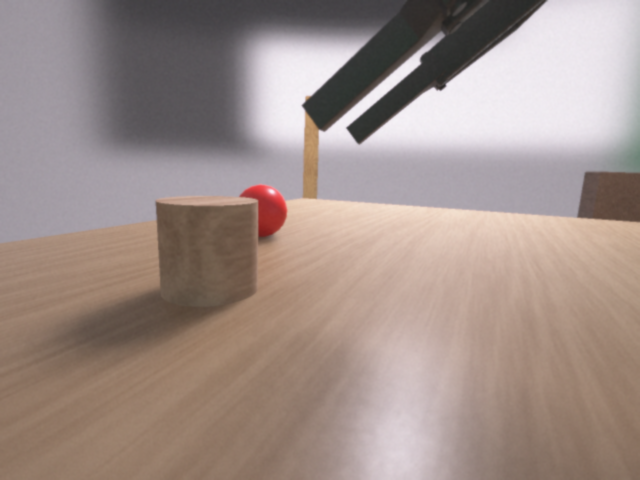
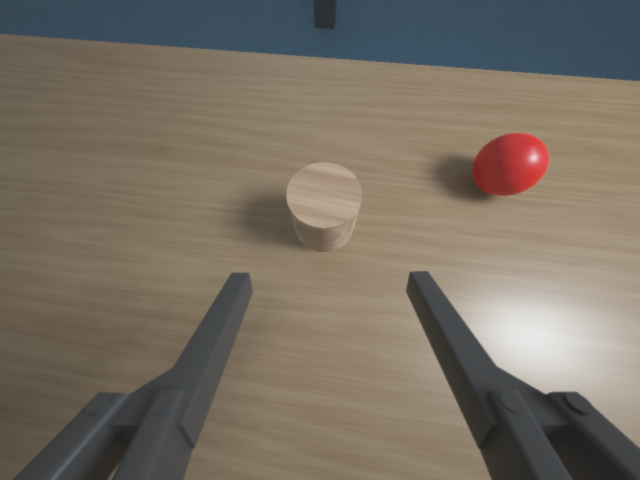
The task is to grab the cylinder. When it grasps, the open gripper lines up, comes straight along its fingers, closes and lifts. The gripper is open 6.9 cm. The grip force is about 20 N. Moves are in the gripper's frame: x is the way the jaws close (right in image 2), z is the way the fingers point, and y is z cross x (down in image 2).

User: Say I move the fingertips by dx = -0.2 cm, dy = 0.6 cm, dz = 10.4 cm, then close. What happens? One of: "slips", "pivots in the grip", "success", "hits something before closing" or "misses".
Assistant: success

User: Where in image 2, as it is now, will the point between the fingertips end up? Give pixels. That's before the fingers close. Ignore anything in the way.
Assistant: (322, 209)

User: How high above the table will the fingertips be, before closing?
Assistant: 1.6 cm
